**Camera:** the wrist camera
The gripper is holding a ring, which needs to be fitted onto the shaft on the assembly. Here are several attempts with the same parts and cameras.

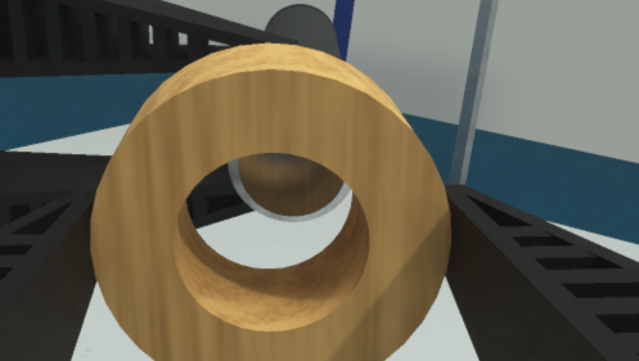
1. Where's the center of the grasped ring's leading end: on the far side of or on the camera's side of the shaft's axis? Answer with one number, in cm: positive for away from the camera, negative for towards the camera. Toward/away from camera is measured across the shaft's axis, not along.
-0.05
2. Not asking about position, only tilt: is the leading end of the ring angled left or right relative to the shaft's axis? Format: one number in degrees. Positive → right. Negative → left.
-4.1
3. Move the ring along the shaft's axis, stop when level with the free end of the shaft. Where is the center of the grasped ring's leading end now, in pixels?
(273, 161)

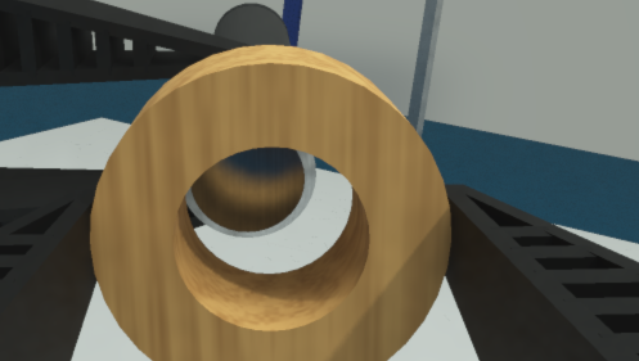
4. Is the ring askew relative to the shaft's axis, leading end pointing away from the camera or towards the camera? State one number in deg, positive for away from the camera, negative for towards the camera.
+3.7
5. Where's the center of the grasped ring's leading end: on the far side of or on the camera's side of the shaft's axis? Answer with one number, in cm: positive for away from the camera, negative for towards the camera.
-0.02
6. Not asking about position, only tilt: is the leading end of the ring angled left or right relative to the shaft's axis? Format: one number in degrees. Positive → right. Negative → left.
+0.1
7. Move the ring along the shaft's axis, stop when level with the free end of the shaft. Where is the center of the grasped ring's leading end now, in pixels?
(268, 178)

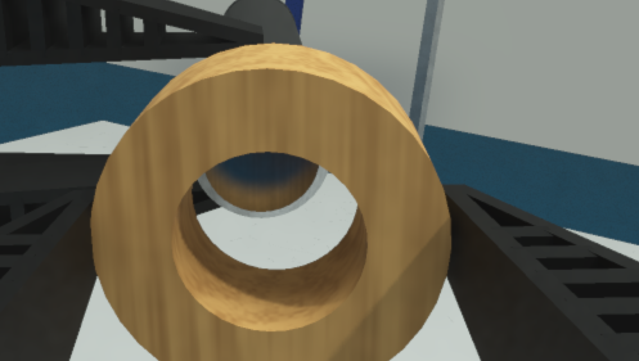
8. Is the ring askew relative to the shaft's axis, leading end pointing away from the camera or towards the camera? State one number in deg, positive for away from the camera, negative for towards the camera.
+0.6
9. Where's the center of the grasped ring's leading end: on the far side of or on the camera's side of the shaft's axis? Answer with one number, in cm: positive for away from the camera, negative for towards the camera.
+0.37
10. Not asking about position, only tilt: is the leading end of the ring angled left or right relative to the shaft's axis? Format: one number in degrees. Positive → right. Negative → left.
+4.0
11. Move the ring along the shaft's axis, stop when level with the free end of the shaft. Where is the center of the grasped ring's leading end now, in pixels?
(273, 179)
